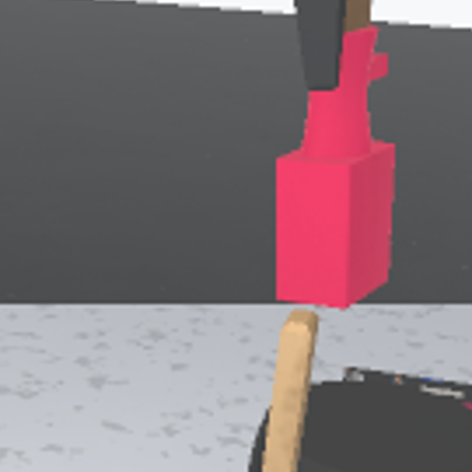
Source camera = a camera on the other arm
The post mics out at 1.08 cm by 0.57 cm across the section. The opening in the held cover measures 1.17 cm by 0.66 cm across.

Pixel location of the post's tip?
(301,316)
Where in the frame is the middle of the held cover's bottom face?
(333,289)
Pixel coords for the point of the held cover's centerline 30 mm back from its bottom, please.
(337,117)
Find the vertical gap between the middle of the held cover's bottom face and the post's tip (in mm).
4.3 mm
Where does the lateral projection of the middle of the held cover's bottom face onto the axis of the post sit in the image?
(304,293)
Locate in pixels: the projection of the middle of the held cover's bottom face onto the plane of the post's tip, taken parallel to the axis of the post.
(329,312)
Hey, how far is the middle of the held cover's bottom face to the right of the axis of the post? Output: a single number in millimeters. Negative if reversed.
+5.2
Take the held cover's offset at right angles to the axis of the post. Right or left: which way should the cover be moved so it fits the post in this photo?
left
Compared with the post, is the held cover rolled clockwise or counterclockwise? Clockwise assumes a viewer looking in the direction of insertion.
clockwise
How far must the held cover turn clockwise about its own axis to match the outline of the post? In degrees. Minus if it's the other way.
-18
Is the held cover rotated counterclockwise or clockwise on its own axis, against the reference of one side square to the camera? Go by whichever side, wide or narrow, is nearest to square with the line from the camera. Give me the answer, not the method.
clockwise
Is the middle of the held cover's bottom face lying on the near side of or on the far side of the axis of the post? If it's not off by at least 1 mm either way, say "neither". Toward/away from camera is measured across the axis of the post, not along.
far side
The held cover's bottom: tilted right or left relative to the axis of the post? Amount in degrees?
right, 7°
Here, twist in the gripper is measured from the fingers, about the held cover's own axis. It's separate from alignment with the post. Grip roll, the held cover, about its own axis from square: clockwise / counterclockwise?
clockwise
